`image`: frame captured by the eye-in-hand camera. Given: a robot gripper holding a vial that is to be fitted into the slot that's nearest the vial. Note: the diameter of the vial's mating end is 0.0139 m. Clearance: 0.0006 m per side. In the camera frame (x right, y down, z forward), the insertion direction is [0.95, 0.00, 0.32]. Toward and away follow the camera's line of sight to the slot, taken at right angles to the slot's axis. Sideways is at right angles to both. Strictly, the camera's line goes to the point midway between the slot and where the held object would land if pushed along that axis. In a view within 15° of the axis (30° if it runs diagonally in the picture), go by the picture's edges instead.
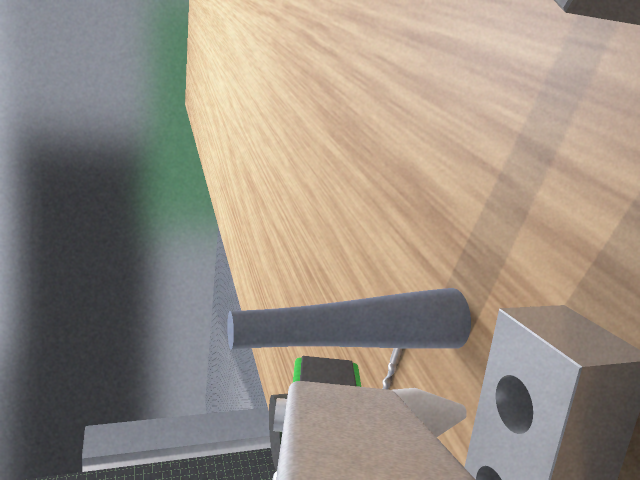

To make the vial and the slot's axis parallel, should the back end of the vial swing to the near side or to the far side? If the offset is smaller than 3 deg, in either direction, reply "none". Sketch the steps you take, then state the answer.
If it were straight, the vial would be seen about 58° from end-on
It's seen about 63° from end-on
Its back end leans 63 - 58 = 5° to the far side, so its tip points to the near side
=> Near side
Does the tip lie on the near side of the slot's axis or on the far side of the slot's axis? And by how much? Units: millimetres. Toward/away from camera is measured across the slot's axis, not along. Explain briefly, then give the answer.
Tip at (463, 411), slot at (513, 404)
Gap along the axis ≈ 16.2 mm
Pushed straight in, it lands at (515, 405)
Its miss has a component of 2.0 px to the near side
Scale that way ≈ 2.36 px/mm
Offset = 2.0 / 2.36 = 0.8 mm
=> 0.8 mm to the near side
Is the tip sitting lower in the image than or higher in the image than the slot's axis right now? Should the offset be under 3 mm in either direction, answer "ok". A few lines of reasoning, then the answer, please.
Tip at (463, 411), slot at (513, 404)
Gap along the axis ≈ 16.2 mm
Pushed straight in, it lands at (515, 405)
Its miss has a component of 1.4 px toward the bottom of the picture
Scale that way ≈ 4.0 px/mm
Offset = 1.4 / 4.0 = 0.4 mm
=> ok
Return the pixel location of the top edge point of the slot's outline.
(507, 375)
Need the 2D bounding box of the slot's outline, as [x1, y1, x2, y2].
[495, 375, 533, 434]
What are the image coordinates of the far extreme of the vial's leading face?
(460, 411)
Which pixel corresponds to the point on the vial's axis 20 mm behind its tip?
(389, 419)
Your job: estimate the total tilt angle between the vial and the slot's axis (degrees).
5
